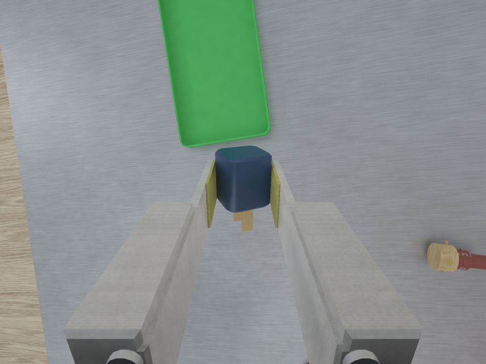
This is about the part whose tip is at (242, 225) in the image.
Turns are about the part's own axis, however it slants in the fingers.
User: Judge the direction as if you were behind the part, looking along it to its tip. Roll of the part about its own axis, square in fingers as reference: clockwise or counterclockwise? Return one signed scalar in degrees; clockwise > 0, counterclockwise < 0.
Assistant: -23

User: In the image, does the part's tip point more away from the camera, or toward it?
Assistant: Away

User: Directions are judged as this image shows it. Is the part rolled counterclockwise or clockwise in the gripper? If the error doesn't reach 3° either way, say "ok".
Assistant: Counterclockwise

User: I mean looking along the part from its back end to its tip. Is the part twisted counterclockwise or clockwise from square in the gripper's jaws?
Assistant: Counterclockwise

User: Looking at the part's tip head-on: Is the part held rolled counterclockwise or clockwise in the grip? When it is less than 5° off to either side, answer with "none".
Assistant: Clockwise
